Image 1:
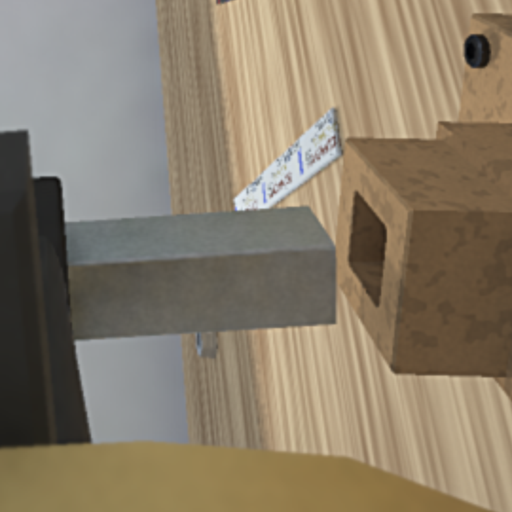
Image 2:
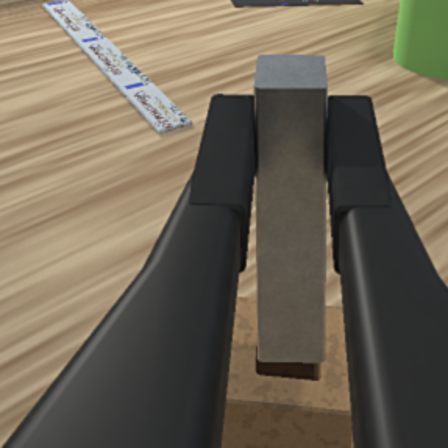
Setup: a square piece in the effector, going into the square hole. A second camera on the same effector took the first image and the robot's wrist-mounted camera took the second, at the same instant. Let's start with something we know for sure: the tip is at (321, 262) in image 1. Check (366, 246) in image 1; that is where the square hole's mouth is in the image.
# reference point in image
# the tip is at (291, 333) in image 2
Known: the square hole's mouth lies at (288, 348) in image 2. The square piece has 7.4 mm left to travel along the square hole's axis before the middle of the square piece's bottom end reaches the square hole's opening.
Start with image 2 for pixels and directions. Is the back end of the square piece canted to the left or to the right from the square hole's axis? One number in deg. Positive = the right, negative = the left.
-6
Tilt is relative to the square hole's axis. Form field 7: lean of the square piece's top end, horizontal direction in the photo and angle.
Left, 6°
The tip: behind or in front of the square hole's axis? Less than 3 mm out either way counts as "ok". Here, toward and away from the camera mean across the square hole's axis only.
in front
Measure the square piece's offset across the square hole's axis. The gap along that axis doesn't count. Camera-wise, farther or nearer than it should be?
Nearer
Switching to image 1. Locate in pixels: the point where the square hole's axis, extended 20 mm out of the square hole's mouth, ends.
(220, 243)
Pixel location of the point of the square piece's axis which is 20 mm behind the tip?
(171, 272)
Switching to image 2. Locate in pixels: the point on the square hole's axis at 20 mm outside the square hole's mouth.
(299, 254)
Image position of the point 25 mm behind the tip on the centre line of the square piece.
(291, 208)
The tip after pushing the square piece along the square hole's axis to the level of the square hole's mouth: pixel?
(287, 368)
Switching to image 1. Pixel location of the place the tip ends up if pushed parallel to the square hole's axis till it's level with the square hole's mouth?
(377, 264)
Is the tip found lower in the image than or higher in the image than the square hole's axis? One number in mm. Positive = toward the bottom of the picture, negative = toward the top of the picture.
2
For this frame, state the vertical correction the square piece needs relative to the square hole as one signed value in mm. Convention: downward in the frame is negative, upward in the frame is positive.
+2 mm
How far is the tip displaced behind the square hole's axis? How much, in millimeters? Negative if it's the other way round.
-4
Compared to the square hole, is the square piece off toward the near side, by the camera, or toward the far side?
Toward the near side, 4 mm.
